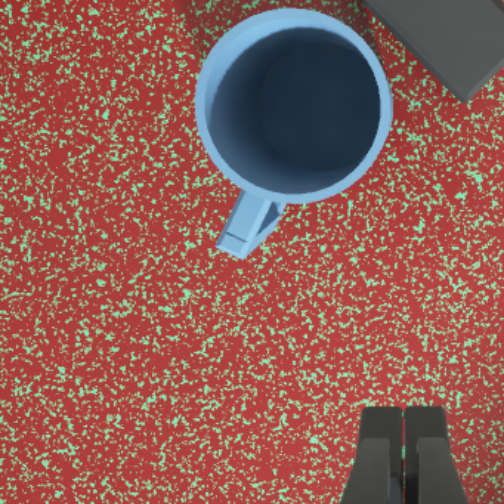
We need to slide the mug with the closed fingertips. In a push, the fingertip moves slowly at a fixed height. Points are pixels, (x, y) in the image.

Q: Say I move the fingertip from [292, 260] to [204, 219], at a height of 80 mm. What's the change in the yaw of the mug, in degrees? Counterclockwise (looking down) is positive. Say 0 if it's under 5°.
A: -28
